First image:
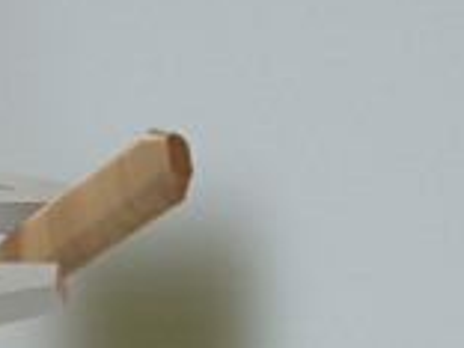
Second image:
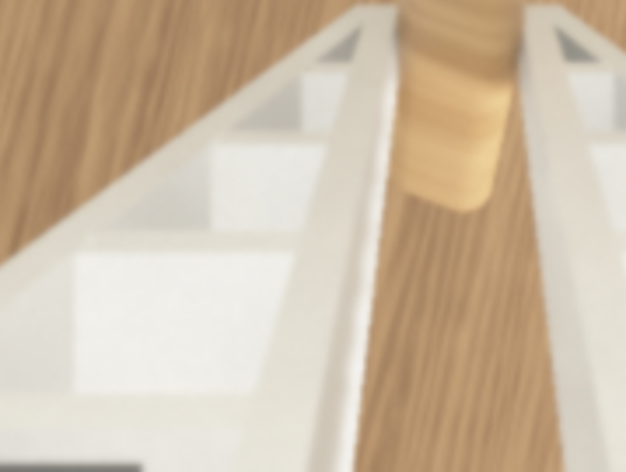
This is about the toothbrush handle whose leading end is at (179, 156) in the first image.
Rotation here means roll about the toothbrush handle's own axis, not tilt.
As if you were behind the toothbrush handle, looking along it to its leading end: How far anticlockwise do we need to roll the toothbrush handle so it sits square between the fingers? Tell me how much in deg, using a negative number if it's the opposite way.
19.7
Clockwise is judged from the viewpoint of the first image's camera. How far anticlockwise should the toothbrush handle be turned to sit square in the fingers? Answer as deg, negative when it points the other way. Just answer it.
-19.7
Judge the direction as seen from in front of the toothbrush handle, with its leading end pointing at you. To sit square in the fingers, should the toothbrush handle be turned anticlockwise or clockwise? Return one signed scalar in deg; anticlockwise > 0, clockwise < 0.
-19.7
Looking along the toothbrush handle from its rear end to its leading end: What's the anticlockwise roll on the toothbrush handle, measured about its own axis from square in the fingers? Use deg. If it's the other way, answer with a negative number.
-19.7
